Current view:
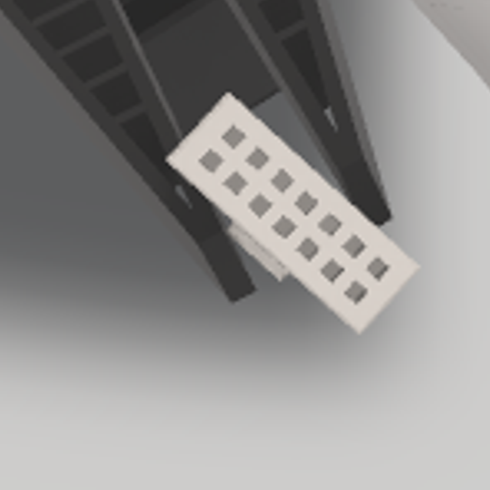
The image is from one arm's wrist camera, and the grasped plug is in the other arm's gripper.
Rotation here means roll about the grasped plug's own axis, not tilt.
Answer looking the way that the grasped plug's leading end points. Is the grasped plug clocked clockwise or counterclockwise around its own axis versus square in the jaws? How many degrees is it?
20° clockwise
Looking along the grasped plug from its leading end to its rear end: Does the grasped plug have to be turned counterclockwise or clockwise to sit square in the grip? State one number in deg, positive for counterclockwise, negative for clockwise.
-20
